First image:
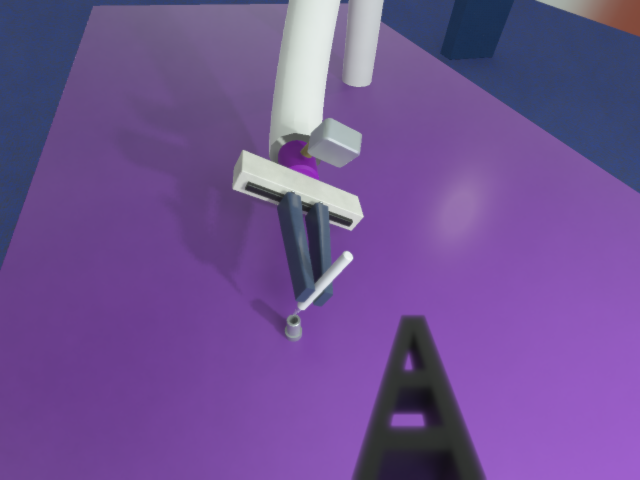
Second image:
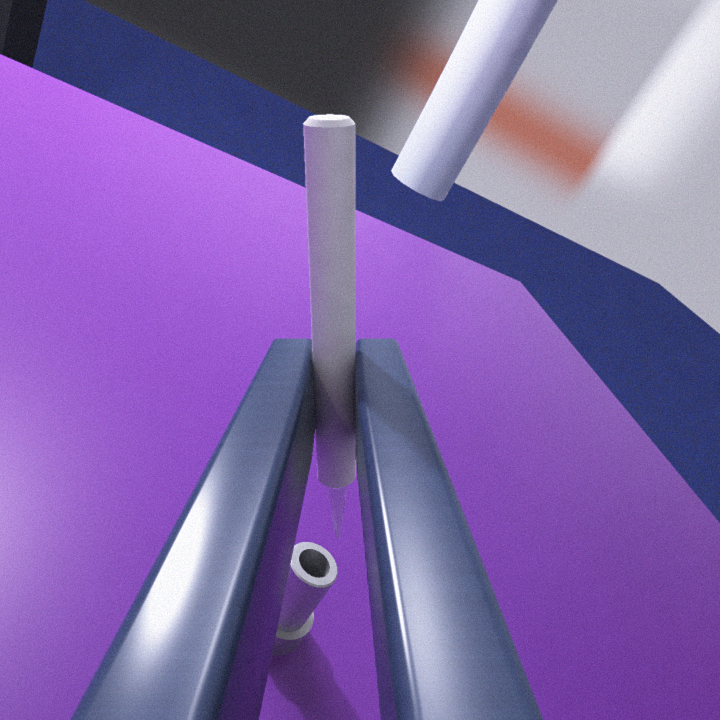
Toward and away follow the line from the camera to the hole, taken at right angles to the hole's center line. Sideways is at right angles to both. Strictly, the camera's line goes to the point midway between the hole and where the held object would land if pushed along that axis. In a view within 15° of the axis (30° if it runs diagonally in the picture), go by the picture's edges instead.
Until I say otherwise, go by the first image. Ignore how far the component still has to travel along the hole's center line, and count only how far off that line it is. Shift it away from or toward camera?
Away
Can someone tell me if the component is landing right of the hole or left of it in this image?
It's landing left of it.
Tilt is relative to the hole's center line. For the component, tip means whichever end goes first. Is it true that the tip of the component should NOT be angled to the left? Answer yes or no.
yes
